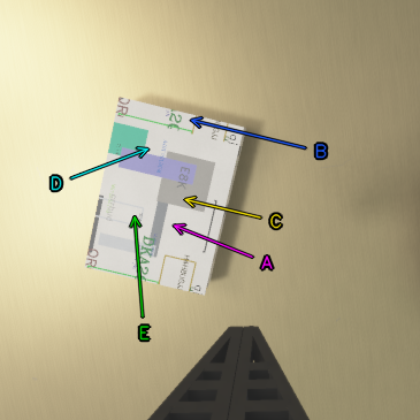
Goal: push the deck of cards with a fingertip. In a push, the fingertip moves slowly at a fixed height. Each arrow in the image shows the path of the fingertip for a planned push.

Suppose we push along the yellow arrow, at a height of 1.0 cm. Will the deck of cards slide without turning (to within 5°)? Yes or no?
Yes
